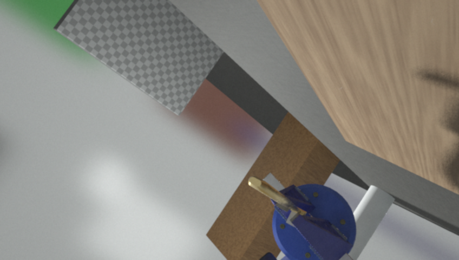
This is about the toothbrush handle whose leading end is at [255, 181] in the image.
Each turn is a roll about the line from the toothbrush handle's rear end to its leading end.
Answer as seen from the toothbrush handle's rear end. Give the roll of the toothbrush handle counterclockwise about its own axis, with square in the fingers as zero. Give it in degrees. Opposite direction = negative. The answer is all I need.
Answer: -19
